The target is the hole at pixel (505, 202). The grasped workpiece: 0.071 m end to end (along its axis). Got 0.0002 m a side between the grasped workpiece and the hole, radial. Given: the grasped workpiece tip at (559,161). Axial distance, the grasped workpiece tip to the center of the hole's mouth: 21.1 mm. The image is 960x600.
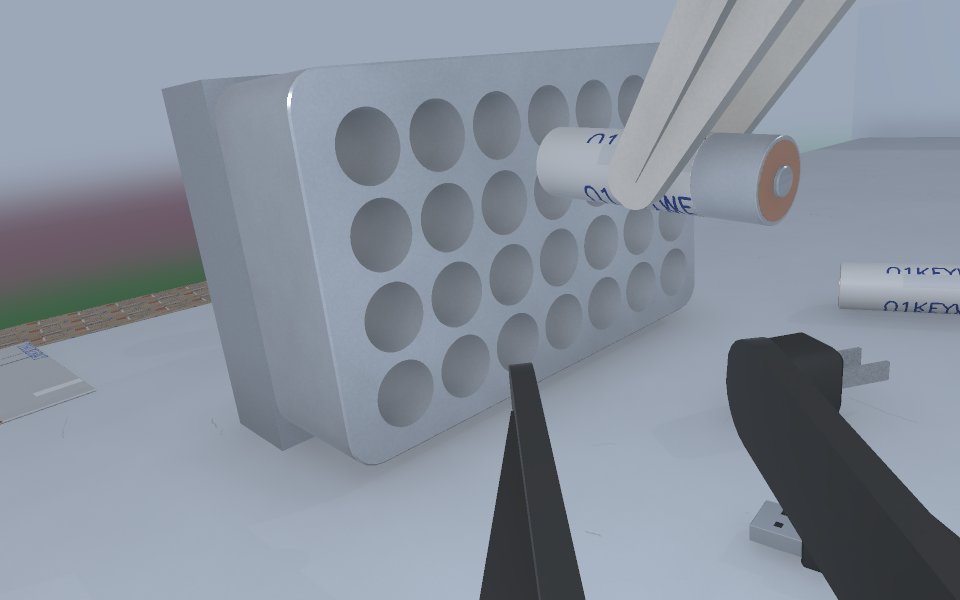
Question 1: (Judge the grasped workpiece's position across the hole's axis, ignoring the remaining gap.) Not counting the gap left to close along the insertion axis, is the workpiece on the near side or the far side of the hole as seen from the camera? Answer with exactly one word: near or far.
far
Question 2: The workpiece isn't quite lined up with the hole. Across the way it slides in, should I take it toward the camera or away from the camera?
toward
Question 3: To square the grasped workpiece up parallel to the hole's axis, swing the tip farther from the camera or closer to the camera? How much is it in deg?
closer, 2 degrees
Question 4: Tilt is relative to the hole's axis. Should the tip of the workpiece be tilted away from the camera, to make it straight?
No
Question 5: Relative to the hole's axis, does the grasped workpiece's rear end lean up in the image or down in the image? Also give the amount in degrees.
down, 4 degrees
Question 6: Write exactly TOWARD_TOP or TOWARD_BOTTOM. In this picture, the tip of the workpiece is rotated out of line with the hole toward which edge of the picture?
TOWARD_TOP
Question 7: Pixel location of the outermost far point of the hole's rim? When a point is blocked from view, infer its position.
(527,202)
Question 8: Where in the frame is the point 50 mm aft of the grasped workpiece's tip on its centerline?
(703,174)
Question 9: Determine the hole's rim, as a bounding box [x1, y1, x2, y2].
[481, 170, 527, 234]
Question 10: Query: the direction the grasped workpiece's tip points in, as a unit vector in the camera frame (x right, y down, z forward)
[-0.64, -0.22, 0.73]
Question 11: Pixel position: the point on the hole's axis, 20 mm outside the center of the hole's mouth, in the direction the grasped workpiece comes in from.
(550,205)
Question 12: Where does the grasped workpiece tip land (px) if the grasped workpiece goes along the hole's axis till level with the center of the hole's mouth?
(511,161)
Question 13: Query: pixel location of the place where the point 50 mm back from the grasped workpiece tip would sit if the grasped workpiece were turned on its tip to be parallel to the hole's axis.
(708,161)
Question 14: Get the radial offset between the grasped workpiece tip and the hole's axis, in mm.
13.6 mm
